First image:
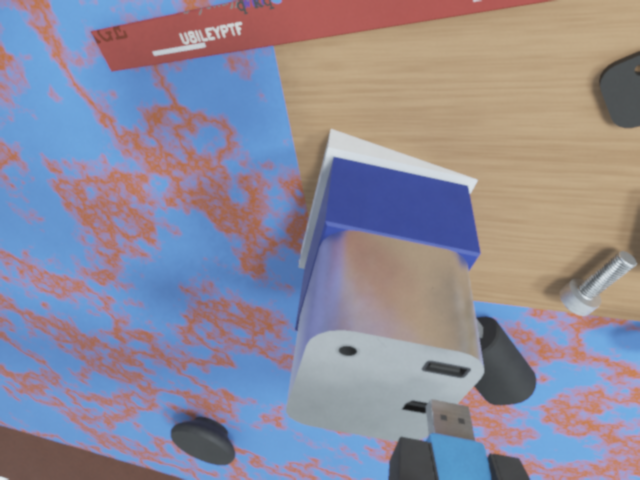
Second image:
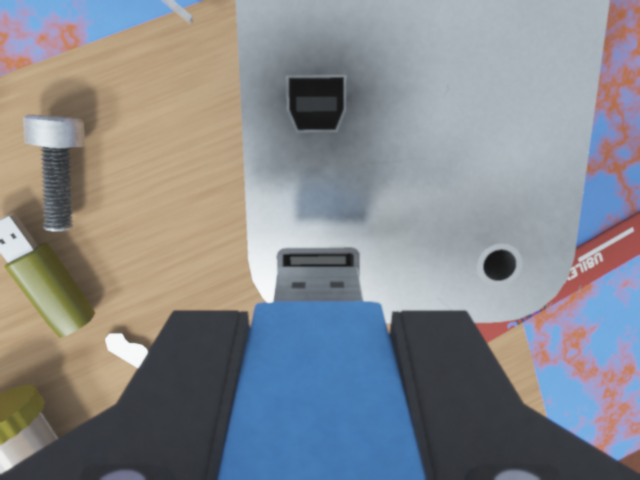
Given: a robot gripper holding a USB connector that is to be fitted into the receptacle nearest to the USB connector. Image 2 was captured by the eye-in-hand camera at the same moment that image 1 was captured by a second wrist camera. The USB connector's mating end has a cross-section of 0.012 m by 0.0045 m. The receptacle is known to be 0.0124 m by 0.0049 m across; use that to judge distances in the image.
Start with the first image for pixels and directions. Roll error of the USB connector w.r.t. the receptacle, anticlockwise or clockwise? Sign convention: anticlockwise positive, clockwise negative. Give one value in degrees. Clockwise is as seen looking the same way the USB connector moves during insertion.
-0.5
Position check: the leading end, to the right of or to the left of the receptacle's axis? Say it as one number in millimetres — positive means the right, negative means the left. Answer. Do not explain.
-0.7
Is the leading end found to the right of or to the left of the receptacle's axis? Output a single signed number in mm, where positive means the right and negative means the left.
-0.7
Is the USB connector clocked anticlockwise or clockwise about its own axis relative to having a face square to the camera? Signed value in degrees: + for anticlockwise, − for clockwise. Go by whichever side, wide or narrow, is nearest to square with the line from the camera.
-26.0
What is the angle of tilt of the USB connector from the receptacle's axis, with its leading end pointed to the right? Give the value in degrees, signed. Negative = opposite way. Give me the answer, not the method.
-2.7
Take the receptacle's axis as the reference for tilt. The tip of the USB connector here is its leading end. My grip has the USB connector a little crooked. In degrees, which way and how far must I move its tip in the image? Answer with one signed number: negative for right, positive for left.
-2.7°
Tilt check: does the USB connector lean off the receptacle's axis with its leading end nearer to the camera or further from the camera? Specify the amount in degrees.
7.8° further
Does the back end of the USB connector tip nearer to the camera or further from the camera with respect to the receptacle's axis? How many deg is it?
7.8° nearer
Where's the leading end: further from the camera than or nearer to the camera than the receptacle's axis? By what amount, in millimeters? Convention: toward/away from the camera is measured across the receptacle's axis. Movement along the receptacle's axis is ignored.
1.6 mm further
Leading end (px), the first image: (447, 406)
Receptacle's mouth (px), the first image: (445, 369)
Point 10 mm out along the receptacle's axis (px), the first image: (448, 399)
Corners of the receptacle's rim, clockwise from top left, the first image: (429, 361), (468, 369), (461, 376), (424, 369)
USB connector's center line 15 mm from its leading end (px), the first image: (454, 454)
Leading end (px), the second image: (317, 279)
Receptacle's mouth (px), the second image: (318, 266)
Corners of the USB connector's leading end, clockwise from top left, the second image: (277, 266), (357, 266), (356, 292), (278, 292)
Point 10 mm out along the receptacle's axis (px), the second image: (318, 287)
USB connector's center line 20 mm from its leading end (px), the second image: (319, 364)
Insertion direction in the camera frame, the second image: [0.00, -0.27, 0.96]
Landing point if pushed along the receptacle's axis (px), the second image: (317, 257)
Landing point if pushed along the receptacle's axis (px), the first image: (443, 372)
